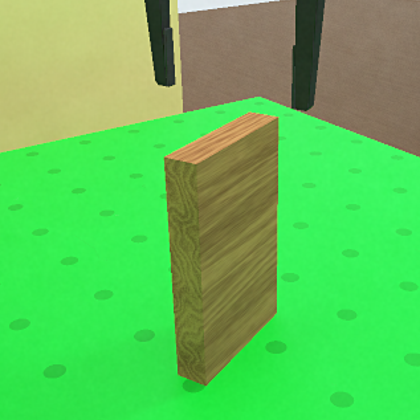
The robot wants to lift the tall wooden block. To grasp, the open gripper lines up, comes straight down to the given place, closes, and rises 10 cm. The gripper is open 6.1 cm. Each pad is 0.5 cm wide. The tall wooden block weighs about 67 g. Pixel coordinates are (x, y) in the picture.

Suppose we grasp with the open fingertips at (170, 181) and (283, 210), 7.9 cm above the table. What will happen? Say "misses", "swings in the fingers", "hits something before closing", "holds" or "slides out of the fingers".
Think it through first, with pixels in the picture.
Way in: clear.
The fingers overlap it by 2.9 cm from their tips.
Width at the pads: 1.5 cm
Once gripped, the pads press on it head-on.
Weight: about 67 g
Center of mass: (228, 246), 0.1 cm horizontally from the middle of where it's gripped
The pads can hold that.
Answer: holds
